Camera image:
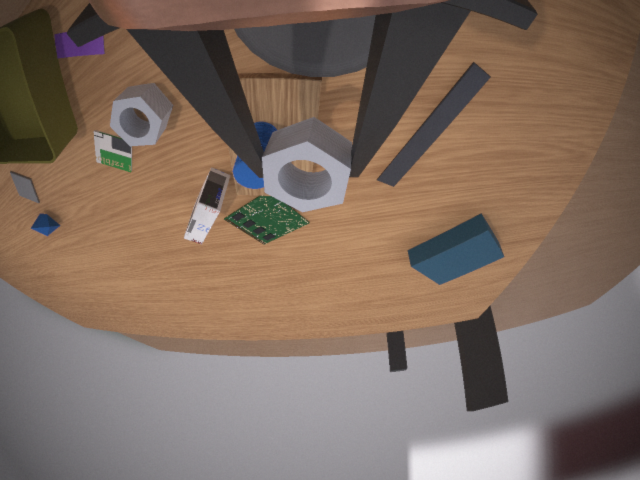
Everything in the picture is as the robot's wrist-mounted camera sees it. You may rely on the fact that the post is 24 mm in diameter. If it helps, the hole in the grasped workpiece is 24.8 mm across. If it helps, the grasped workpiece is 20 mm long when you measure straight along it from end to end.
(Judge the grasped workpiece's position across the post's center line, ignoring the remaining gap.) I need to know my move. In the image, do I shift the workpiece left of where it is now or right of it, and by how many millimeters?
Left of it, 29.3 mm

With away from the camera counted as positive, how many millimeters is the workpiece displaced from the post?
-23.7 mm

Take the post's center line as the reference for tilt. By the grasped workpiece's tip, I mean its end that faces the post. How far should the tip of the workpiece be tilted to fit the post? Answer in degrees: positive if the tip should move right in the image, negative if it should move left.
-7°
